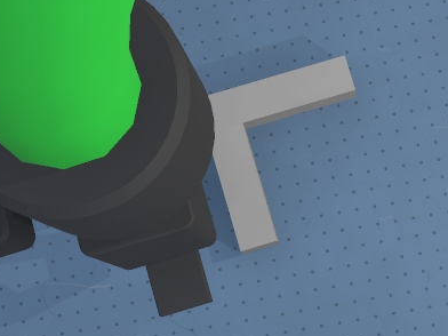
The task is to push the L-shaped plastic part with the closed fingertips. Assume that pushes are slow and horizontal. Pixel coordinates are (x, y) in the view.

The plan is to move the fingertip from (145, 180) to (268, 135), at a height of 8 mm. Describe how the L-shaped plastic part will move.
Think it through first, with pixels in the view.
In the view, it goes mostly right.
The center of mass is at (262, 137).
The push's line passes through the center of mass.
Pushing right, through the center of mass, slides it with almost no turn.
Answer: It slides along with almost no turn.
